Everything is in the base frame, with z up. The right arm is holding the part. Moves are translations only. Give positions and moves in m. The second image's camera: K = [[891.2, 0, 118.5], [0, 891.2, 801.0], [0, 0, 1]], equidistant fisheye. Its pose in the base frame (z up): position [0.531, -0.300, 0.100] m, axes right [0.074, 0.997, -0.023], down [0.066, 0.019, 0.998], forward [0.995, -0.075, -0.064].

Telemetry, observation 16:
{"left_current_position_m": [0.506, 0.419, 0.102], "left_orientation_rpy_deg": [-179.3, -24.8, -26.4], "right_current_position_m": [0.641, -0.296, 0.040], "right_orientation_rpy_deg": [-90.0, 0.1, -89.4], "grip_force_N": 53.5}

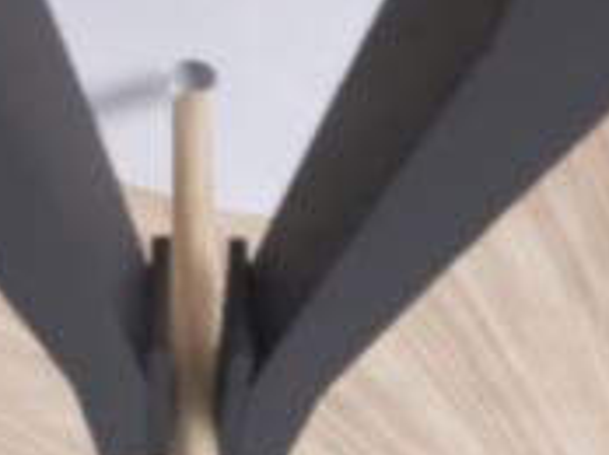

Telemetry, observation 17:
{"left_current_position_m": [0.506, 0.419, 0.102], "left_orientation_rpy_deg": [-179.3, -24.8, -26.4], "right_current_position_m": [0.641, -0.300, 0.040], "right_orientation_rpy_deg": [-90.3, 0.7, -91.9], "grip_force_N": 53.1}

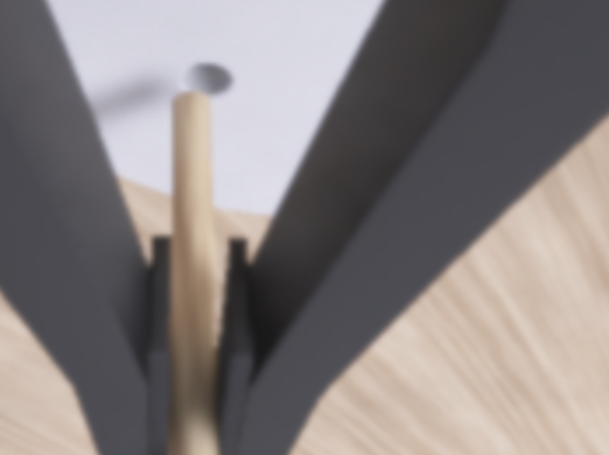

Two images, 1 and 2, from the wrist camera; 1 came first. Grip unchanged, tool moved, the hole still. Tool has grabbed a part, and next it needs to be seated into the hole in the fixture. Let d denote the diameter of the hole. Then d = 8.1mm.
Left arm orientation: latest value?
[-179.3, -24.8, -26.4]

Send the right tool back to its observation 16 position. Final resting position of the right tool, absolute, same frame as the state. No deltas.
[0.641, -0.296, 0.040]

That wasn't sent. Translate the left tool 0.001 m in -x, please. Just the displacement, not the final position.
[-0.001, 0.000, 0.000]
